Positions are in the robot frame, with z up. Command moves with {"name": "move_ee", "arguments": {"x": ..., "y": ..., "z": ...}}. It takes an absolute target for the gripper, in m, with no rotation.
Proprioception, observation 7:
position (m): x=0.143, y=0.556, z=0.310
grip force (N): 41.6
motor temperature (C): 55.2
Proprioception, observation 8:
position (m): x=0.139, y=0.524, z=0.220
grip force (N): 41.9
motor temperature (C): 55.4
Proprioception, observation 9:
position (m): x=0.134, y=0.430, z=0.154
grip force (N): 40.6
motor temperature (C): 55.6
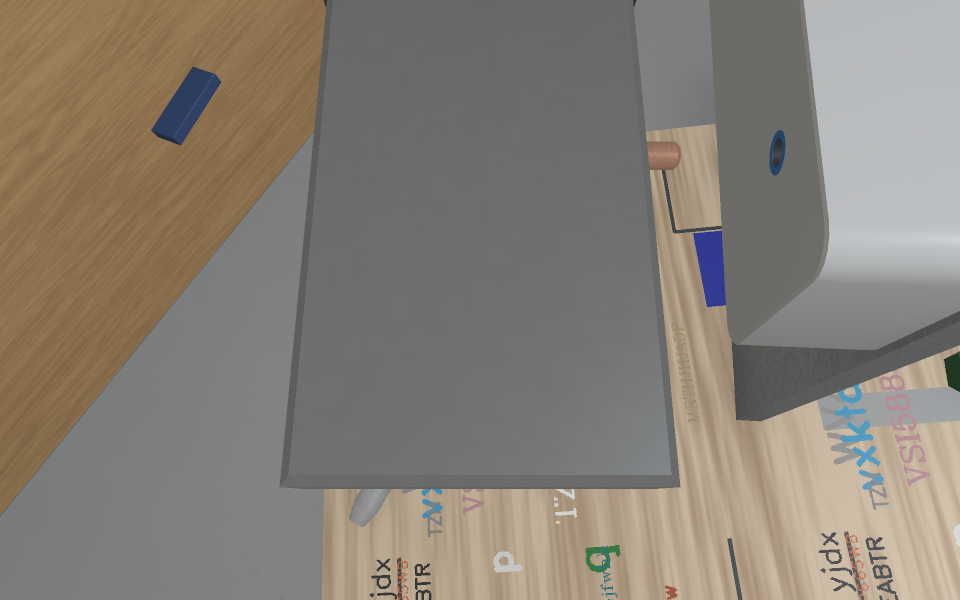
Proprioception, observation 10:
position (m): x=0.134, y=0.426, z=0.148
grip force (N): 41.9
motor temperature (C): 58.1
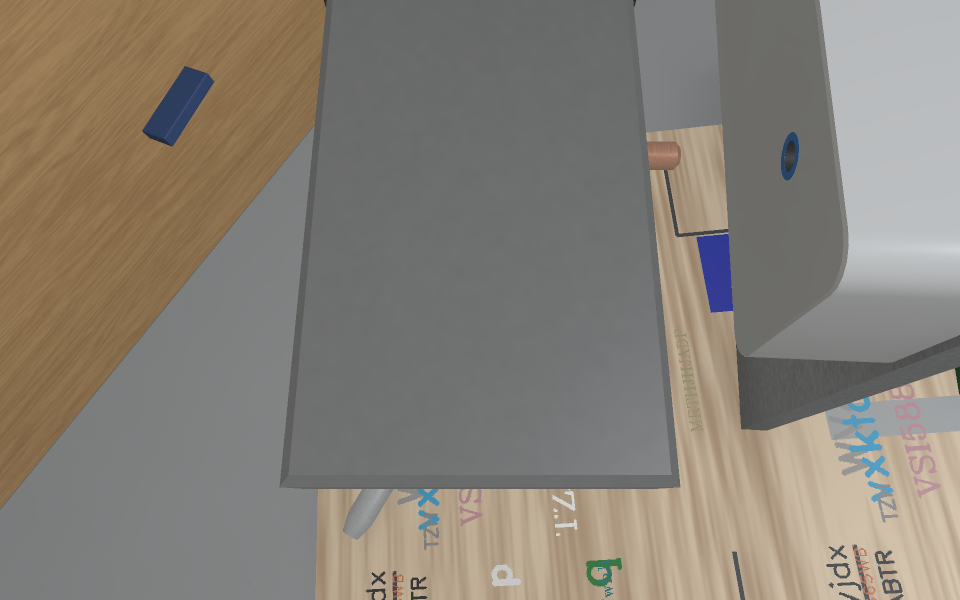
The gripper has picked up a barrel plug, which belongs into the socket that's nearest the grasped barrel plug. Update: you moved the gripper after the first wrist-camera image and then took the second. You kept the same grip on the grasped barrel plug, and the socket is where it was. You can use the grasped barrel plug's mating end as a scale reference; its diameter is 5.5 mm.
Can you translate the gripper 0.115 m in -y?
{"name": "move_ee", "arguments": {"x": 0.134, "y": 0.311, "z": 0.148}}

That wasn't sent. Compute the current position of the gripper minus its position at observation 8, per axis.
x=-0.005, y=-0.098, z=-0.072
